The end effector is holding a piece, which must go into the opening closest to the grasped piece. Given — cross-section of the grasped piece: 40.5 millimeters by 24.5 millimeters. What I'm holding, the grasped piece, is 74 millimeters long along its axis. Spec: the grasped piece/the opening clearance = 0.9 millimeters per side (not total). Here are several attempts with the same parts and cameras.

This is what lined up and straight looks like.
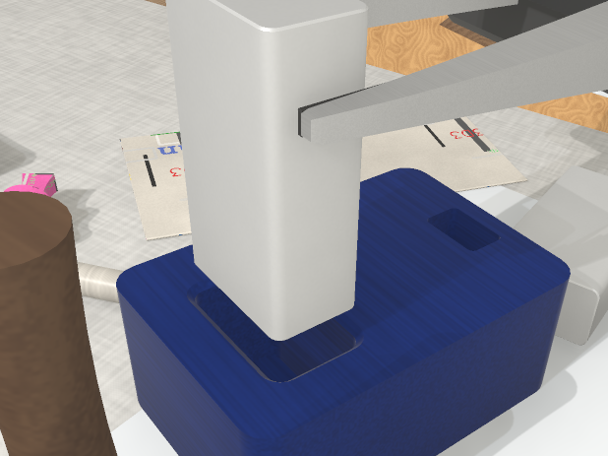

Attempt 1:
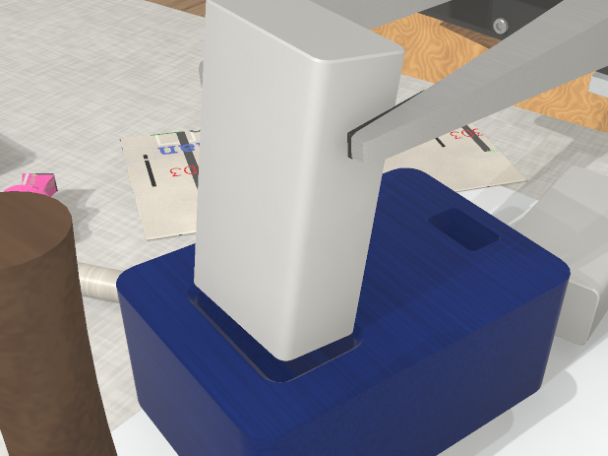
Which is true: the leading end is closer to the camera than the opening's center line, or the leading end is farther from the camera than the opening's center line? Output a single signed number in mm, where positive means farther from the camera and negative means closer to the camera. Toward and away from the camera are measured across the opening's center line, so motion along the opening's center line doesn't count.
0.6
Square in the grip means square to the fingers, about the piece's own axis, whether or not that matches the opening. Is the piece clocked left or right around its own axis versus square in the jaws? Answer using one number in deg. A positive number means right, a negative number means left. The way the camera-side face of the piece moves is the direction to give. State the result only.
-6
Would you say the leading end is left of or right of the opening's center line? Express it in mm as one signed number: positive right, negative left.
-0.3
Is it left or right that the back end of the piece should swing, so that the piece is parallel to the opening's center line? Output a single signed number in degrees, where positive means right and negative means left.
-7
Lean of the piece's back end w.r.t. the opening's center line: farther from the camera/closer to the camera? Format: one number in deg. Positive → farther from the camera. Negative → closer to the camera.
3
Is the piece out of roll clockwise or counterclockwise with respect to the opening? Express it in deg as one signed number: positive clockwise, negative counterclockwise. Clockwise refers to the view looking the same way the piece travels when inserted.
-3
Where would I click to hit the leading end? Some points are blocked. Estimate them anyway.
x=272, y=306
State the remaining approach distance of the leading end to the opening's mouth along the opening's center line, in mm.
2.0 mm

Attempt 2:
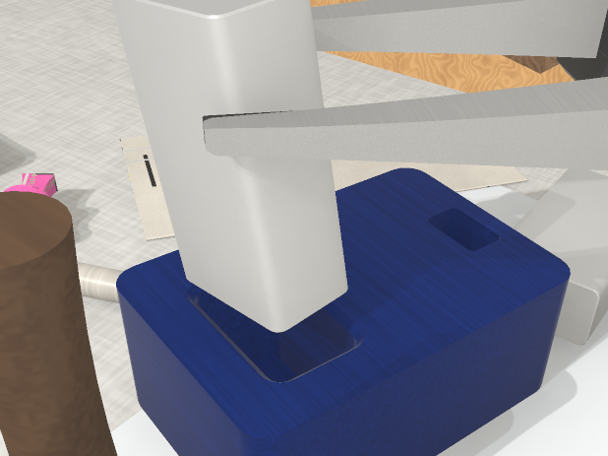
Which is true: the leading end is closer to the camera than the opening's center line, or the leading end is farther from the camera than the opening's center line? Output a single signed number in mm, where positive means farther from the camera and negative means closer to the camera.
2.8
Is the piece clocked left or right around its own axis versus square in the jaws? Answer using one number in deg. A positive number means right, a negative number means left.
32
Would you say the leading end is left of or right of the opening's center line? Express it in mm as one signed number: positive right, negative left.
-1.8
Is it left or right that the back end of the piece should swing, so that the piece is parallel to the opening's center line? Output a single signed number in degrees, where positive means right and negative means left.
8
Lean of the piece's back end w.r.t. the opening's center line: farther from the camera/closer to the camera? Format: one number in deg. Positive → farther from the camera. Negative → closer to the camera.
4
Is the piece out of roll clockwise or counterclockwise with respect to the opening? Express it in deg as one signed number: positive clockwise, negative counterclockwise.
-6
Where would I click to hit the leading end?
x=265, y=283
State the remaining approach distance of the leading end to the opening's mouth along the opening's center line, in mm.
8.0 mm

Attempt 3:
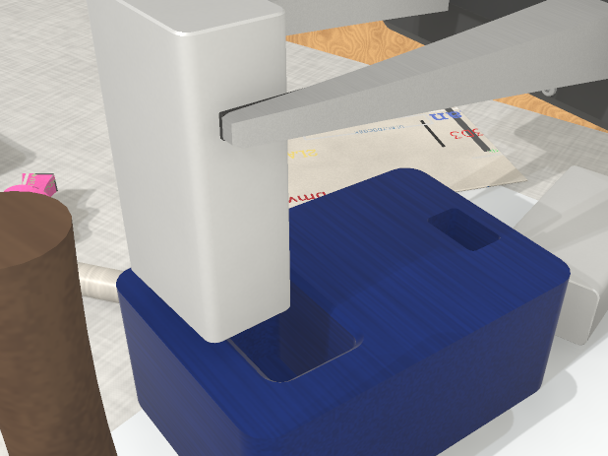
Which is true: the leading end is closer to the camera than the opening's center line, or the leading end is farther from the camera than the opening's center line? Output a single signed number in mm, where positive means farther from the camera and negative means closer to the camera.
3.6
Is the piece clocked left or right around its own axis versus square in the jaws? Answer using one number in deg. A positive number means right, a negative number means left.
0
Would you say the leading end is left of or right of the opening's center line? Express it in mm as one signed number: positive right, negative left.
-16.0
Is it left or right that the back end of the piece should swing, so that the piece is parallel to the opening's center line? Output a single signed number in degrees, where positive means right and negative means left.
0
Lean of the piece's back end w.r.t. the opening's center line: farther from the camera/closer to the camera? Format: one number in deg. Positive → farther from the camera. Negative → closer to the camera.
1
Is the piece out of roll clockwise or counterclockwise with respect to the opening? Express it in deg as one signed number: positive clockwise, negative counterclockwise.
-3
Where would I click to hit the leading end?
x=209, y=286
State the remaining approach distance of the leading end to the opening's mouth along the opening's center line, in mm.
7.6 mm

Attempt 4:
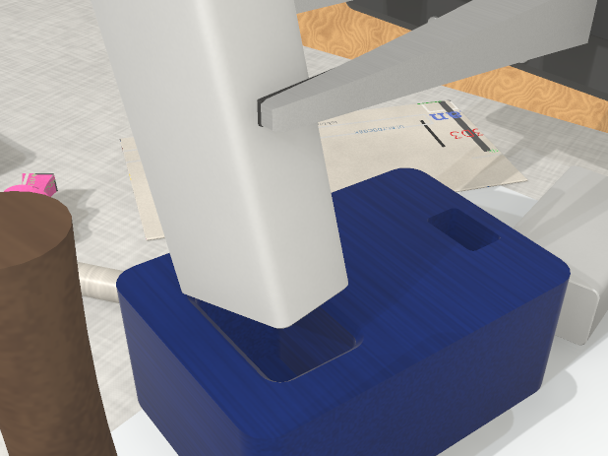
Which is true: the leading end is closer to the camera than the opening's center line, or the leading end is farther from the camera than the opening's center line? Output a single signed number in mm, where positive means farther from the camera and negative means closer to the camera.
-1.3
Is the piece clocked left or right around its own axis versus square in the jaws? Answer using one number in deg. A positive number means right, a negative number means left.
0
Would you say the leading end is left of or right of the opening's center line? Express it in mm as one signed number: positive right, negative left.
-2.3
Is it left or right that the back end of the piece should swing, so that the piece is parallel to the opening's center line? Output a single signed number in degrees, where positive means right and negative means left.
10
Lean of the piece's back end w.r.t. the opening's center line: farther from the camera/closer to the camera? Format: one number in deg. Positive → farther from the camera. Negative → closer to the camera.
11
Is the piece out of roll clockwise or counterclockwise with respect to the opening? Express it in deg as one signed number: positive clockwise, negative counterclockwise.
-11
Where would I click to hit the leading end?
x=263, y=288
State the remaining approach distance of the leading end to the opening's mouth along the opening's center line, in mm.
9.7 mm
